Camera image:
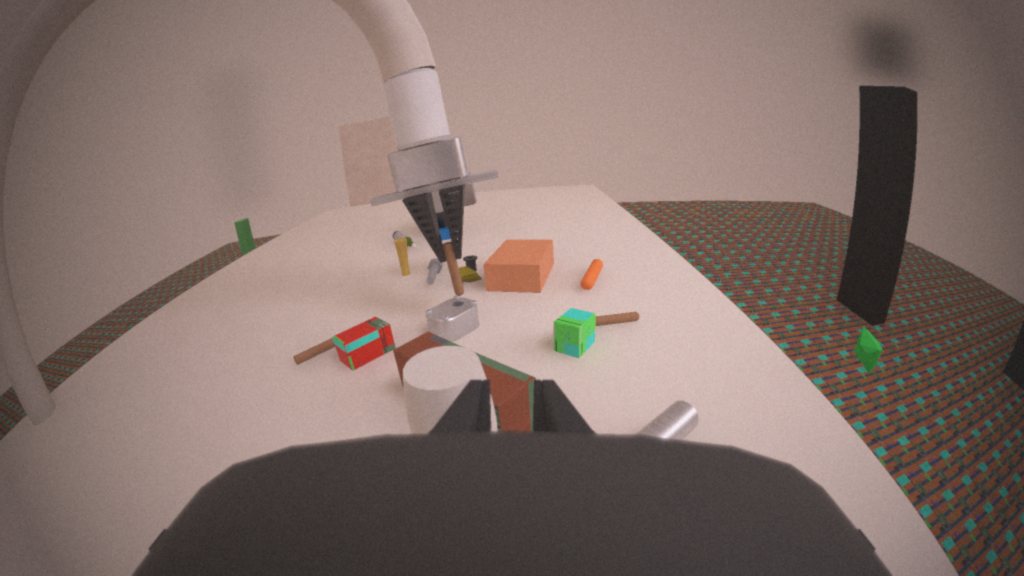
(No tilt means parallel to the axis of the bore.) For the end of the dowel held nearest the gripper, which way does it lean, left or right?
left

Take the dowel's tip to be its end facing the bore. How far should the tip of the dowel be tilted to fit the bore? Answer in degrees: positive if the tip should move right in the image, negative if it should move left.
-6°

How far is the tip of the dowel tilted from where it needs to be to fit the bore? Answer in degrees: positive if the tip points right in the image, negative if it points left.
+6°

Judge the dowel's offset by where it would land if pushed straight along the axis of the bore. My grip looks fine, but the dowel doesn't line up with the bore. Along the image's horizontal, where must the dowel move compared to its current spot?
To the left of it.
